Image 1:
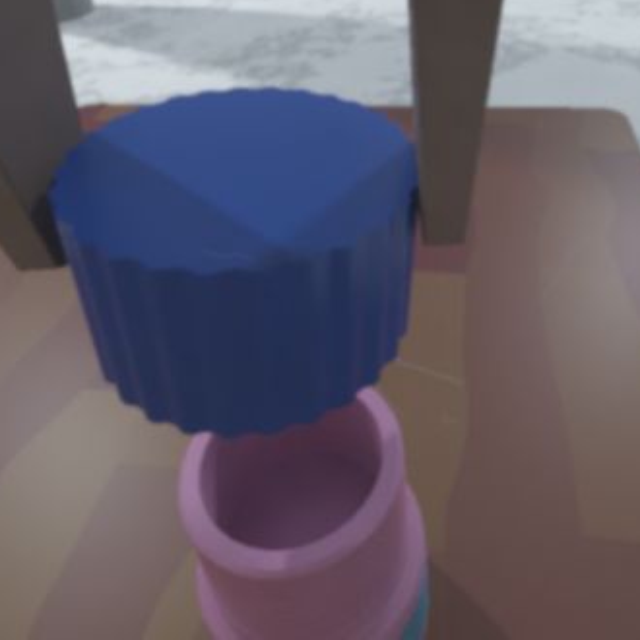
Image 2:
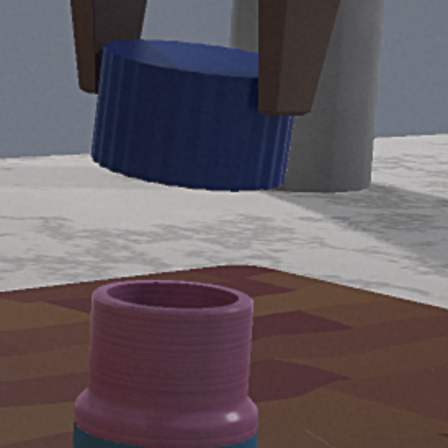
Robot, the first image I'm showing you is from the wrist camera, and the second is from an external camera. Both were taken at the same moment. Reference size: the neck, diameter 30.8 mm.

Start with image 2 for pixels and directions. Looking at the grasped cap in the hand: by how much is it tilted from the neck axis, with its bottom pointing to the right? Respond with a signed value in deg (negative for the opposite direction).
-4
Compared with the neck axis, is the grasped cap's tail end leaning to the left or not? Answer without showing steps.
No
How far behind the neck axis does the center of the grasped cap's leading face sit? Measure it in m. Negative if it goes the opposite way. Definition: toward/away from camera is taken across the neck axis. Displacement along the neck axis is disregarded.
0.0040
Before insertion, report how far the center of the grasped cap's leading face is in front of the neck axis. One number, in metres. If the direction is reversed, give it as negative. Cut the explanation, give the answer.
-0.0040
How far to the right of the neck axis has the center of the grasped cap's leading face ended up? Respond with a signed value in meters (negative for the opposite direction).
0.0016
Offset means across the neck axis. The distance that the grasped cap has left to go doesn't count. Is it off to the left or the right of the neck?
right
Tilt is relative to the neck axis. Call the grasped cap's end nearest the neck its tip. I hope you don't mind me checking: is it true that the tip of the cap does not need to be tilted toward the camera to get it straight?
No
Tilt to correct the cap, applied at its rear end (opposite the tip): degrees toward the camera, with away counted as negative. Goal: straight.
-4°
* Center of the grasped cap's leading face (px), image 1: (259, 304)
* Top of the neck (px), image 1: (292, 454)
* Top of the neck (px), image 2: (172, 294)
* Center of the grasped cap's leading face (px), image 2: (187, 167)
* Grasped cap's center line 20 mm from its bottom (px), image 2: (201, 63)
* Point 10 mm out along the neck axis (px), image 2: (175, 243)
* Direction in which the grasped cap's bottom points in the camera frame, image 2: [-0.11, 0.94, 0.31]
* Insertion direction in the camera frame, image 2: [-0.04, 0.97, 0.23]
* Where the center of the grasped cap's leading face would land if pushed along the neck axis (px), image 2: (181, 291)
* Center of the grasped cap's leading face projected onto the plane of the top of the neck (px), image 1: (287, 428)
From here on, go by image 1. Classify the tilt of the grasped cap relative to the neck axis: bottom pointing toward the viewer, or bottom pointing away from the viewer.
Away
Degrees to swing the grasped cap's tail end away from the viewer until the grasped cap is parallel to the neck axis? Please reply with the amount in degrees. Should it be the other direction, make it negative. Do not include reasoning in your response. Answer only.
3
